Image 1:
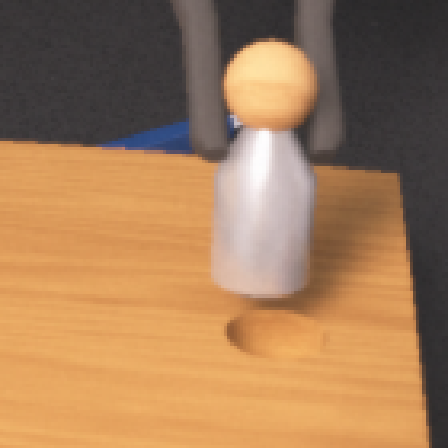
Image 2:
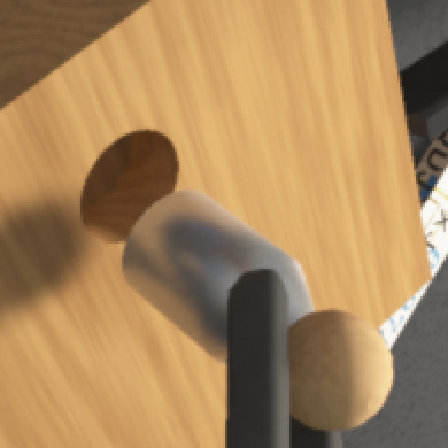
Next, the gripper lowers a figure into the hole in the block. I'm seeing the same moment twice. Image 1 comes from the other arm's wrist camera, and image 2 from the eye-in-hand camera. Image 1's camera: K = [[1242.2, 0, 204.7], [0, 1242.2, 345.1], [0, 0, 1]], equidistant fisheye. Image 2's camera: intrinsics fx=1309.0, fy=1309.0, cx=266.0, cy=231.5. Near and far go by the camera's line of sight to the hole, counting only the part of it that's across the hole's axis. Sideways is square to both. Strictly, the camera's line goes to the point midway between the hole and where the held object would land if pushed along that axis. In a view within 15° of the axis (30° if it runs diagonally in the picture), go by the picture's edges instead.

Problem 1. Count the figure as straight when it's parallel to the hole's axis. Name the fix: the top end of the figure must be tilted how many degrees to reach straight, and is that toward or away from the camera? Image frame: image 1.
3 degrees toward the camera

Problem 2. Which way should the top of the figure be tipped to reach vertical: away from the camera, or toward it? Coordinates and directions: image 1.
toward

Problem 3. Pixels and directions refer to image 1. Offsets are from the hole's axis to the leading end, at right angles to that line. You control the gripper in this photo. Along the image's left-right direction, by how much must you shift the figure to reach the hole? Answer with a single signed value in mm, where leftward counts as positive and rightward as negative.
-2.7 mm

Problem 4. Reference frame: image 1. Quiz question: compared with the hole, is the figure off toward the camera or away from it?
Away from it

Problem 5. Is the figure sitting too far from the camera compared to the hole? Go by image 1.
Yes
